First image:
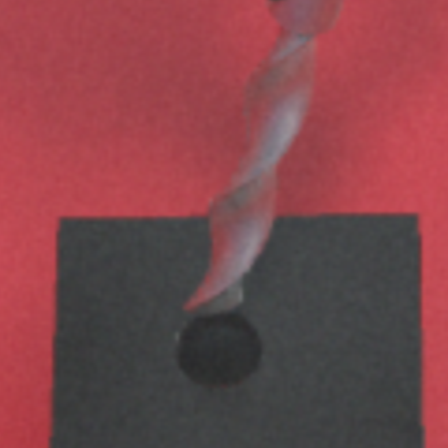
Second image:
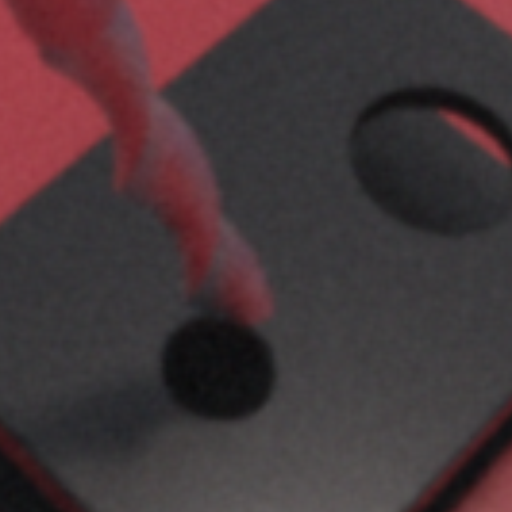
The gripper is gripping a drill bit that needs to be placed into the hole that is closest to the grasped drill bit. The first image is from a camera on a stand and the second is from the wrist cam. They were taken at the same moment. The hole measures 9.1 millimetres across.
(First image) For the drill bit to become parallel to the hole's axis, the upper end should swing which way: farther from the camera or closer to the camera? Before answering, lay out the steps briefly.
Leading end at (213, 302)
30 mm back along its center line: (277, 94)
If it were straight, that would be at (197, 154)
The difference has a component of 61.5 px farther from the camera
At about 9.14 px/mm, that's 61.5 / 9.14 = 6.7 mm
Its upper end leans asin(6.7 / 30) = 13° that way, so its leading end points closer to the camera
=> closer
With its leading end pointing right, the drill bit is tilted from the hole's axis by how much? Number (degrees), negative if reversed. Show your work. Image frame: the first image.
Leading end at (213, 302)
30 mm back along its center line: (277, 94)
If it were straight, that would be at (197, 154)
The difference has a component of 86.5 px right
At about 10.57 px/mm, that's 86.5 / 10.57 = 8.2 mm
Its upper end leans asin(8.2 / 30) = 16° that way, so its leading end points left
=> -16
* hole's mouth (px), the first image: (218, 348)
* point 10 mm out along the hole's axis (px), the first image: (213, 304)
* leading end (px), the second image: (232, 304)
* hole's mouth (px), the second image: (218, 366)
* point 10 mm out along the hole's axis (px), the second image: (232, 307)
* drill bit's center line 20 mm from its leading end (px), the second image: (160, 173)
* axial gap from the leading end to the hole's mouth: 10.5 mm
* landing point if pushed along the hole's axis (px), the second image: (217, 366)
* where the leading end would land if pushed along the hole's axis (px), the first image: (218, 347)
